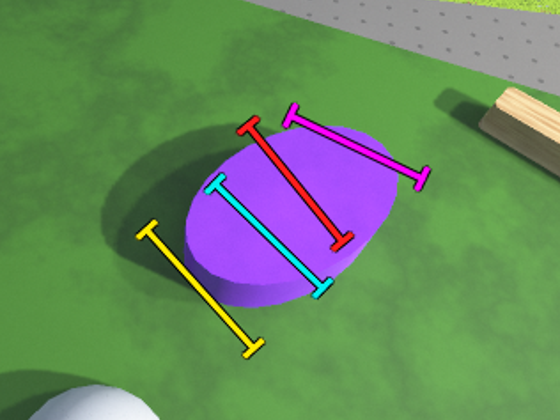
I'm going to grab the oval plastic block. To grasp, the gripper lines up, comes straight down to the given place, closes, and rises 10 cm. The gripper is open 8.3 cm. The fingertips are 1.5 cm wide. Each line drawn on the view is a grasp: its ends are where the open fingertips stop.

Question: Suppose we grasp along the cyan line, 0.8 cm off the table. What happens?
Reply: It's held firmly, and lifts cleanly.
